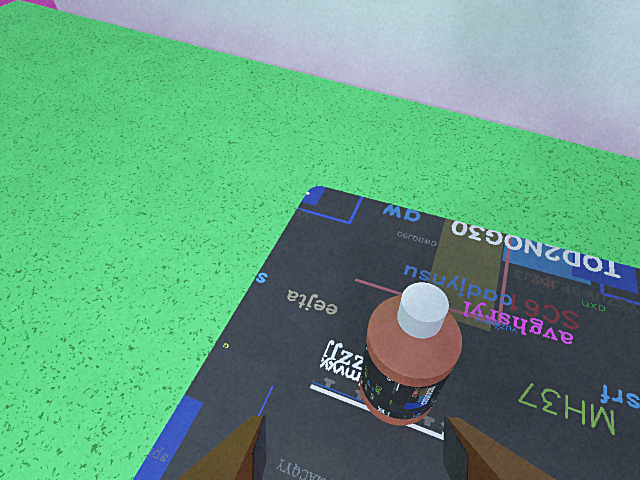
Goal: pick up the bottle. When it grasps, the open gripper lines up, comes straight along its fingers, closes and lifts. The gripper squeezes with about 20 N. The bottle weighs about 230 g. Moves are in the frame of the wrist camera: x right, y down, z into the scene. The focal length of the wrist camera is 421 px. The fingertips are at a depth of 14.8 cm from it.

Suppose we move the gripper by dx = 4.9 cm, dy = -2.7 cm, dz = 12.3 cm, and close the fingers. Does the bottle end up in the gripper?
Yes.
